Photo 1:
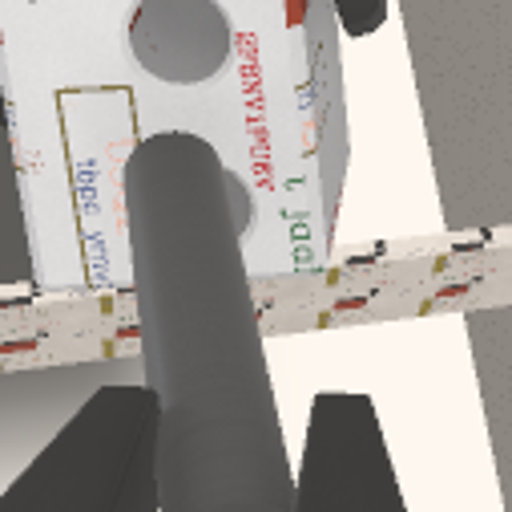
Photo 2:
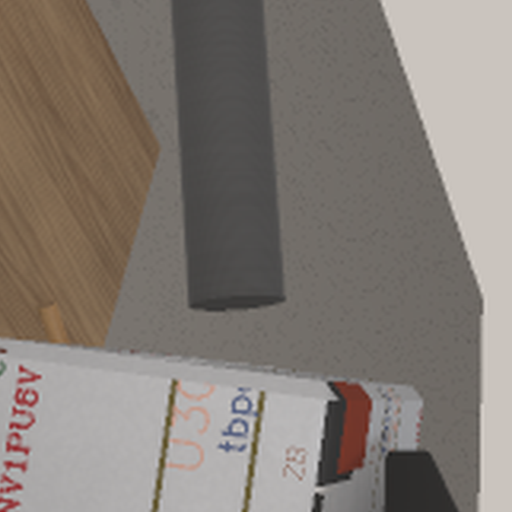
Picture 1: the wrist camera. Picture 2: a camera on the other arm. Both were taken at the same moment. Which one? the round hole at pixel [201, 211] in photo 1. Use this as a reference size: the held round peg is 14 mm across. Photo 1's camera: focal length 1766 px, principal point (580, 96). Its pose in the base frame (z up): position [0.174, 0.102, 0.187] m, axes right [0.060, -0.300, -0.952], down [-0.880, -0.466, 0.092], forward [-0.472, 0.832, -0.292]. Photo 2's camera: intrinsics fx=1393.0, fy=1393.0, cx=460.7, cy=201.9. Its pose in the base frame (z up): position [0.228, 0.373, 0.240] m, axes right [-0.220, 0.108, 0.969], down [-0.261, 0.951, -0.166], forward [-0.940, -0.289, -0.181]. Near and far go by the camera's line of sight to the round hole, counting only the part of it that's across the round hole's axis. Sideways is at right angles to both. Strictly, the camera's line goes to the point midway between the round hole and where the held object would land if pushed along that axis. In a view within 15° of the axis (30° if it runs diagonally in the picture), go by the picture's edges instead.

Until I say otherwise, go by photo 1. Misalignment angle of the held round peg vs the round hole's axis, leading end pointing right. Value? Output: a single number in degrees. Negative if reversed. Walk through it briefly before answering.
Leading end at (173, 175)
50 mm back along its center line: (204, 360)
If it were straight, that would be at (99, 353)
The difference has a component of 100.4 px right
At about 8.65 px/mm, that's 100.4 / 8.65 = 11.6 mm
Its rear end leans asin(11.6 / 50) = 13° that way, so its leading end points left
=> -13

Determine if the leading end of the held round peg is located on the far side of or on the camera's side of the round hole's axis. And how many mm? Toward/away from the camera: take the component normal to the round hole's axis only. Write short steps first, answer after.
Photo 1: leading end at (173, 175), round hole at (201, 211)
Photo 2: leading end at (237, 303), round hole at (238, 364)
Let g be the gap along the axis, d the offset away from photo 1's camera, and s the offset to the right in photo 1
s ≈ -5.6 mm
In photo 1 it looks -3.4 mm out along the axis: 0.45 g + 0.89 d + 0.02 s = -3.4
In photo 2 it looks 8.7 mm out along the axis: 1.0 g + 0.01 d + 0.01 s = 8.7
Solving: g = 8.8 mm, d = -8.2 mm
=> 8.2 mm to the camera's side

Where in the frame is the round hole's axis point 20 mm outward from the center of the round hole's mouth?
(179, 273)

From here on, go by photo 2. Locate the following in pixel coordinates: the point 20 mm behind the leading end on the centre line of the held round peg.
(228, 169)

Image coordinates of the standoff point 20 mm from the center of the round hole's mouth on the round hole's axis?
(257, 233)

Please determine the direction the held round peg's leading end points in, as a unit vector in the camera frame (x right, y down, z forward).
[0.10, 0.97, -0.20]

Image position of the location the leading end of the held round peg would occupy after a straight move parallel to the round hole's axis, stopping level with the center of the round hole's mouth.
(228, 363)

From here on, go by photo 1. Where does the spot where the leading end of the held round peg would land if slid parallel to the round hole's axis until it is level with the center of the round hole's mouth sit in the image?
(183, 151)

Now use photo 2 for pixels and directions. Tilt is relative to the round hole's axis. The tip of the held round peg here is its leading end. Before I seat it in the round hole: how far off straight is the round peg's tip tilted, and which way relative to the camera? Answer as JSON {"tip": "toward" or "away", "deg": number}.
{"tip": "toward", "deg": 7}
